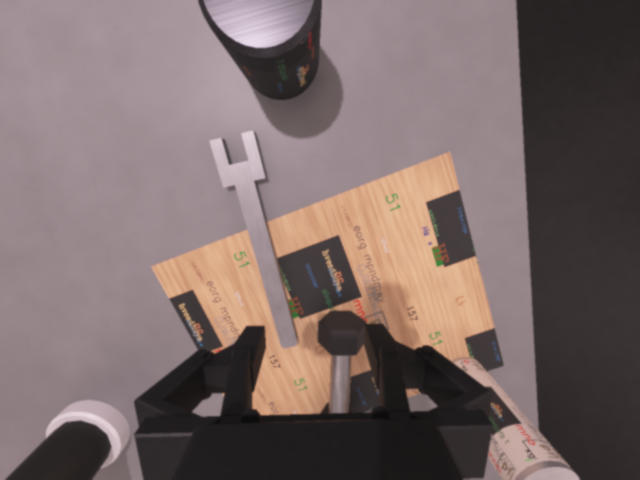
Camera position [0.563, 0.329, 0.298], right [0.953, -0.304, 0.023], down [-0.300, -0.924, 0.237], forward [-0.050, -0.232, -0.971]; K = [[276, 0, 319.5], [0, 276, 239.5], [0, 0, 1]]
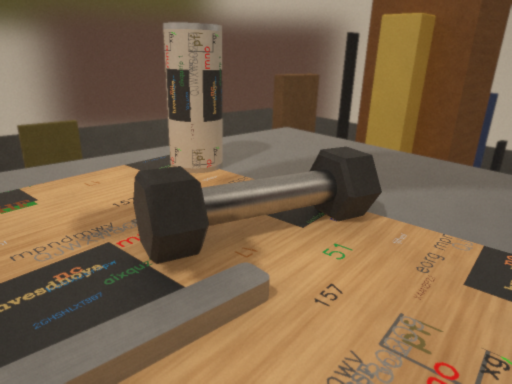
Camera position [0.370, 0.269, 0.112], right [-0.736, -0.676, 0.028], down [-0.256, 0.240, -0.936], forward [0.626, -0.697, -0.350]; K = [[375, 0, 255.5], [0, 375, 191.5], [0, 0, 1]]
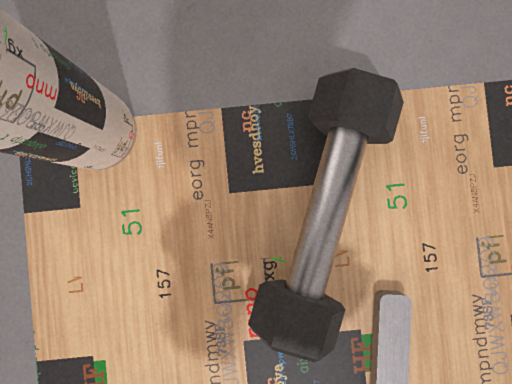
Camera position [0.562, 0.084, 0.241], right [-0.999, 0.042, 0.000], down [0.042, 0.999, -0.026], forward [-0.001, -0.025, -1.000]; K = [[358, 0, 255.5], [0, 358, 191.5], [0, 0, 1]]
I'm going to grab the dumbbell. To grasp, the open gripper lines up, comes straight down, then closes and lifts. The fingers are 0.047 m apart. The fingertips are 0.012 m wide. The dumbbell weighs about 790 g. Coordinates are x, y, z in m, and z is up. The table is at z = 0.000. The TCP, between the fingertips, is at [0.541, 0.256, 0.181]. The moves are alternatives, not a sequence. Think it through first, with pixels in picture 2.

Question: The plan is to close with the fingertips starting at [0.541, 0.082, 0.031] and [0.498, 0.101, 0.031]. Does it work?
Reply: Open fingertips: [253, 174] and [284, 197]
Their height above the table: 0.031 m
Way in: clear.
The fingers overlap it by 0.004 m from their tips.
They meet a corner or a slope.
That's too steep for friction to hold.
Answer: No

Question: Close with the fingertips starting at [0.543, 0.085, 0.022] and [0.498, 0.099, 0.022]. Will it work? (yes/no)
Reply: Open fingertips: [248, 187] and [285, 210]
Their height above the table: 0.022 m
Way in: clear.
The fingers overlap it by 0.014 m from their tips.
Width at the pads: 0.023 m
Once gripped, the pads press on it head-on.
Weight: about 790 g
Center of mass: [266, 196], 0.001 m horizontally from the middle of where it's gripped
The pads can hold that.
Answer: yes

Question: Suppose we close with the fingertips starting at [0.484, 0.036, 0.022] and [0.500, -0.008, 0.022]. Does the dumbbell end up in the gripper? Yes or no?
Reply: Open fingertips: [356, 192] and [364, 174]
Their height above the table: 0.022 m
Way in: a finger hits the dumbbell at [352, 157].
Answer: No

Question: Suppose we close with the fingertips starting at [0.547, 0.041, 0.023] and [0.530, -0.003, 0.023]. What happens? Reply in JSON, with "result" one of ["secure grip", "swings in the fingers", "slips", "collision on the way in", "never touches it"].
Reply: Open fingertips: [282, 172] and [330, 166]
Their height above the table: 0.023 m
Way in: clear.
Between the pads: nothing. They close 0.008 m to the side of it.
Answer: {"result": "never touches it"}

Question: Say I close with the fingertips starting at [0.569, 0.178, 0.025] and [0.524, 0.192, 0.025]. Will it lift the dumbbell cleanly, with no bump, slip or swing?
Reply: Open fingertips: [105, 207] and [123, 241]
Their height above the table: 0.025 m
Way in: clear.
Between the pads: nothing. They close 0.009 m to the side of it.
Answer: No.

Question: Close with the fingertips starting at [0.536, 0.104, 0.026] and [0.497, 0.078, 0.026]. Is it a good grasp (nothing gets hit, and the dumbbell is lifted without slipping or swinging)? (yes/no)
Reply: Open fingertips: [235, 189] and [307, 195]
Their height above the table: 0.026 m
Way in: a finger hits the dumbbell at [233, 184].
Answer: no
